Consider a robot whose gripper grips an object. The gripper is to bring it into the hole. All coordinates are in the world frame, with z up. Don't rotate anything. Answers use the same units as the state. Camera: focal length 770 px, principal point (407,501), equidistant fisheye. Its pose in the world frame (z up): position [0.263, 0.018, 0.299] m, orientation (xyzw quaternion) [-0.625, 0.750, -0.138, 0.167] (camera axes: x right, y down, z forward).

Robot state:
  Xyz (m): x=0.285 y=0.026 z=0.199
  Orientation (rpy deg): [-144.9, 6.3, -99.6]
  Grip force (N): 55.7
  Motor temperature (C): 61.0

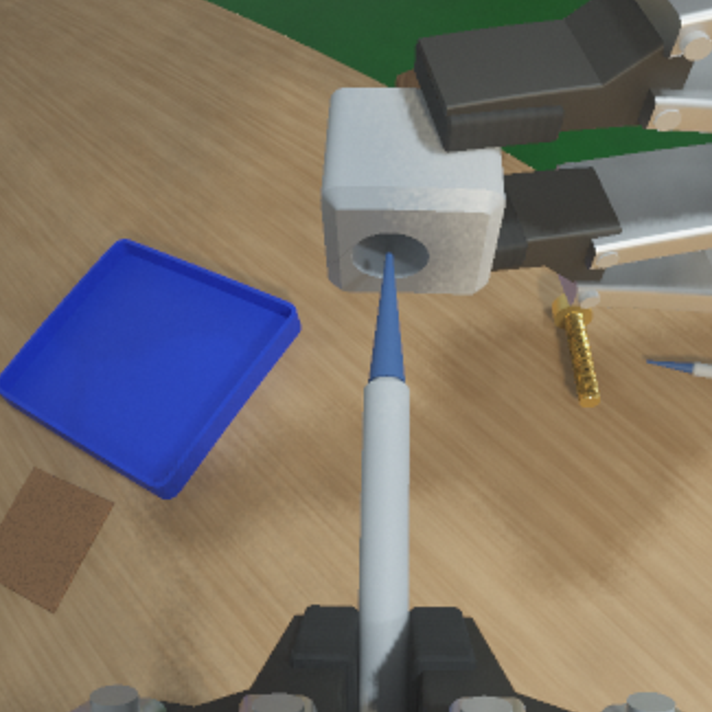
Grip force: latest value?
55.7 N
